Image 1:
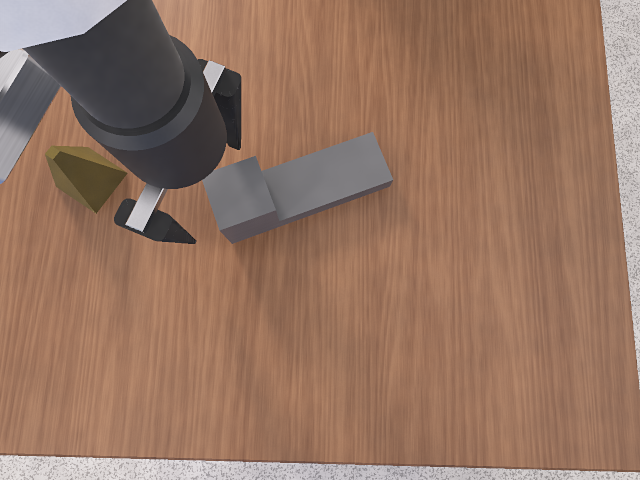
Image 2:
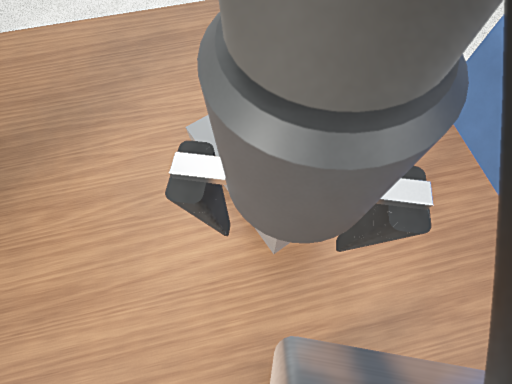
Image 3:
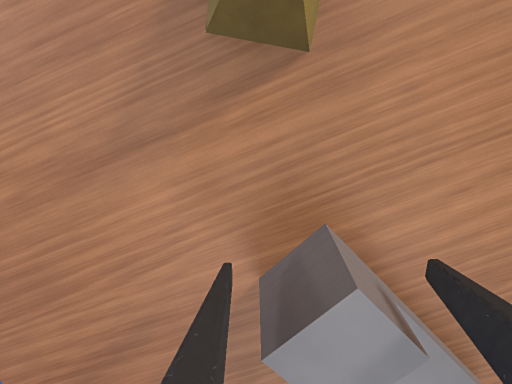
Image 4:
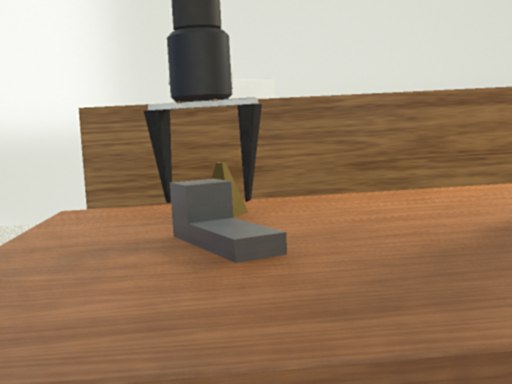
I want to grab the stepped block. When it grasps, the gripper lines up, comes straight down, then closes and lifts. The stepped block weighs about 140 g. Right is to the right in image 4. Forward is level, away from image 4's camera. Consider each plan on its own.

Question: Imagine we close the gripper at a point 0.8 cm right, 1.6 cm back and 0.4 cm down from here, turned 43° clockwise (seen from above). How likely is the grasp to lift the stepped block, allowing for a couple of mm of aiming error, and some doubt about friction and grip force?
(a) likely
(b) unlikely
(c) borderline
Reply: a

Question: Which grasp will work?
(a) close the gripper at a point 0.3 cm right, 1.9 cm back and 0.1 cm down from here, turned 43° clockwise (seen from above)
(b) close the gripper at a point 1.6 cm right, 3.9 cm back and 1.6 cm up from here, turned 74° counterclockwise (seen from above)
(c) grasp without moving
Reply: (a)

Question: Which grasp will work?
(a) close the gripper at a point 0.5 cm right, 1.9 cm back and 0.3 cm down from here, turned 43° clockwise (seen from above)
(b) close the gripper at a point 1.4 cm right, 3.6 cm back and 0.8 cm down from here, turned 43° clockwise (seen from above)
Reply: (a)

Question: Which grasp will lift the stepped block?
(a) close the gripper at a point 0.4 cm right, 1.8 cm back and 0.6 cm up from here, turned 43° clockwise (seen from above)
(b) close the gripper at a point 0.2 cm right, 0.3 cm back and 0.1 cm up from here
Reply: (a)

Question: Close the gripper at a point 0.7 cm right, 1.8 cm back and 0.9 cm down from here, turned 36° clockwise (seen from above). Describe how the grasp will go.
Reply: It's held firmly, and lifts cleanly.

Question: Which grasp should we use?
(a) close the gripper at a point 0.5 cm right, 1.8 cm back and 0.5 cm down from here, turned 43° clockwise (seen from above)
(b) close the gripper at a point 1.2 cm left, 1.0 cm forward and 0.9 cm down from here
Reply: (a)

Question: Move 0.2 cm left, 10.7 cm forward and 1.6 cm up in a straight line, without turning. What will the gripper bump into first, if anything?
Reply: Nothing

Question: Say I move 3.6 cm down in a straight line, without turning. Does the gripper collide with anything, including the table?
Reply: Yes

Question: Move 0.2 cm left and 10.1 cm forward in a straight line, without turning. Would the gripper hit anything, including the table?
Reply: No

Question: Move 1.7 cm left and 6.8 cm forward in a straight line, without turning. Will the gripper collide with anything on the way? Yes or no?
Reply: No
